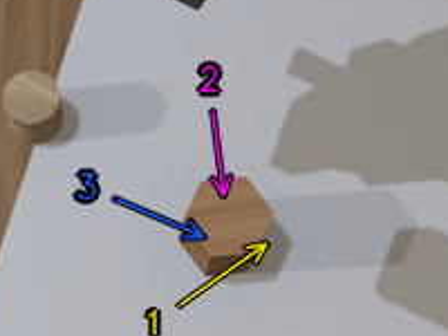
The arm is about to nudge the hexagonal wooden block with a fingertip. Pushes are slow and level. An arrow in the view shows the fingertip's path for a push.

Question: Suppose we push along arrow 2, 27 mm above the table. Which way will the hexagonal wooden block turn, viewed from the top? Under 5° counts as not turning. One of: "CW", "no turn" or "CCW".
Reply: no turn
